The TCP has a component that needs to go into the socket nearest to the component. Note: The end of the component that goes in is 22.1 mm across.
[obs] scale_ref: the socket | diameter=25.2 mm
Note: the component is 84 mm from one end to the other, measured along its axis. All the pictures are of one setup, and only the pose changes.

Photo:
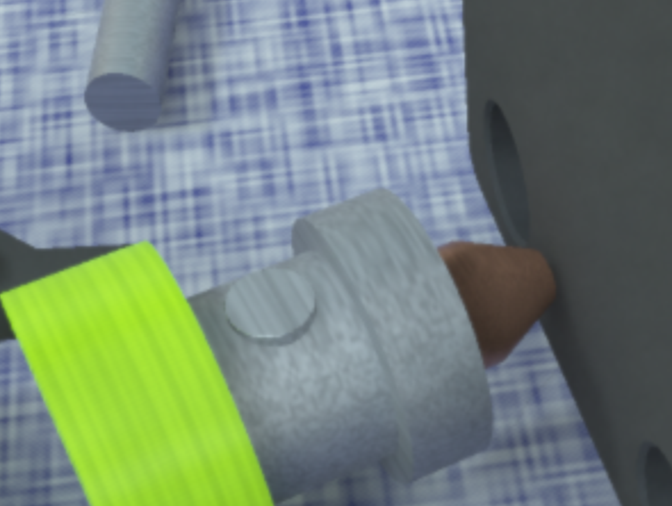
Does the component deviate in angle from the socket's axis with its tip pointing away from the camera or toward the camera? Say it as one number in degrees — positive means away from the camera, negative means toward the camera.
+7
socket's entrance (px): x=506, y=174
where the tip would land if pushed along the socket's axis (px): x=555, y=272
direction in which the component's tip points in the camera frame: [0.89, -0.39, 0.25]

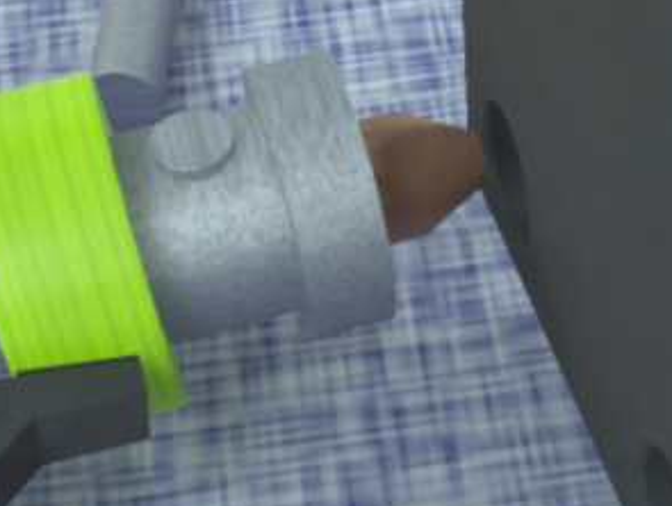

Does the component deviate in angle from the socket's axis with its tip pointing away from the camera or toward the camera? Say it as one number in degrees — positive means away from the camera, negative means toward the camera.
0
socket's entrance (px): x=506, y=174
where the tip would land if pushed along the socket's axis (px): x=510, y=149
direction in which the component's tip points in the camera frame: [0.95, -0.27, 0.15]

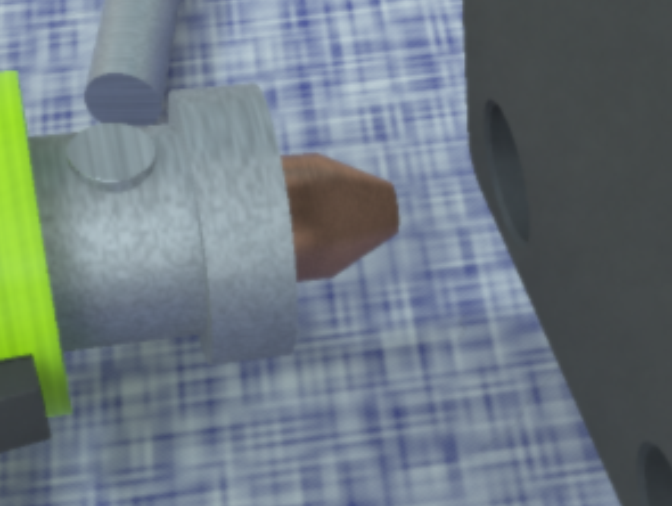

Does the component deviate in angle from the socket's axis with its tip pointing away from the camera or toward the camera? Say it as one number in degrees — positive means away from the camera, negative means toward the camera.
+4
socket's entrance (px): x=506, y=174
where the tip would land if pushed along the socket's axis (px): x=509, y=179
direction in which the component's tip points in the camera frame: [0.96, -0.15, 0.25]

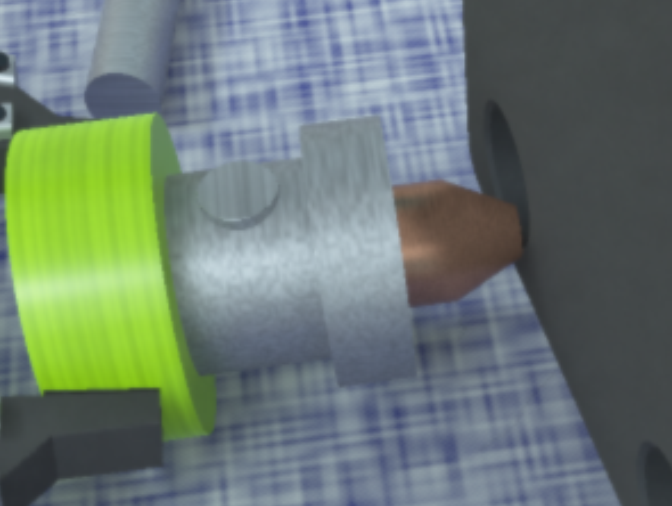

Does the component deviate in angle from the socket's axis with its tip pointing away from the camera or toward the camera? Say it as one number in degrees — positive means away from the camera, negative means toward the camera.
-7
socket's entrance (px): x=506, y=174
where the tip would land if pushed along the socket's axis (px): x=522, y=230
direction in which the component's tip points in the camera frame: [0.99, -0.14, 0.05]
